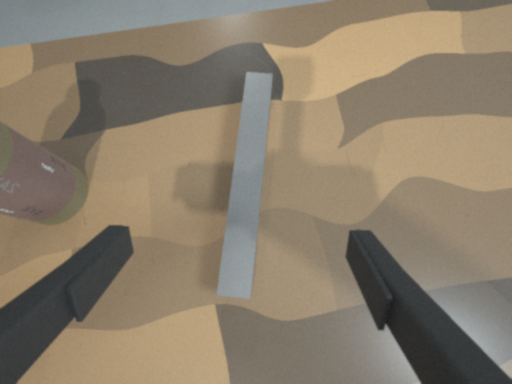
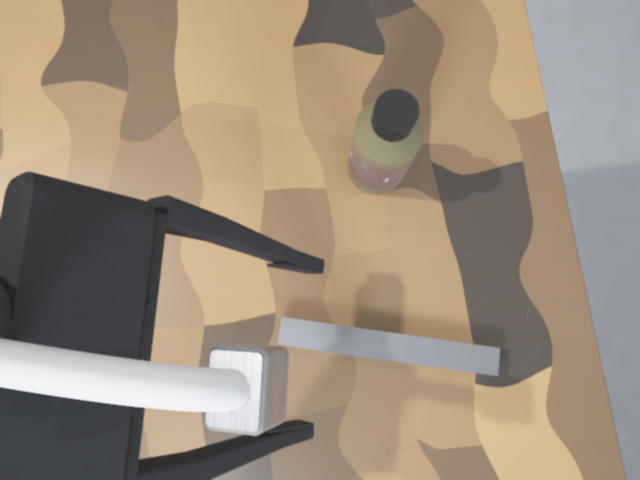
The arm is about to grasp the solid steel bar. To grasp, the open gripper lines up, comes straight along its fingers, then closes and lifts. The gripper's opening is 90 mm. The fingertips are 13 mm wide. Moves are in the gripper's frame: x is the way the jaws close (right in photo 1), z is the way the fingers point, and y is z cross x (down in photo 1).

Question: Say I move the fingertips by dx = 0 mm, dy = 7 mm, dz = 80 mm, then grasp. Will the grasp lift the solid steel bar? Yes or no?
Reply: Yes
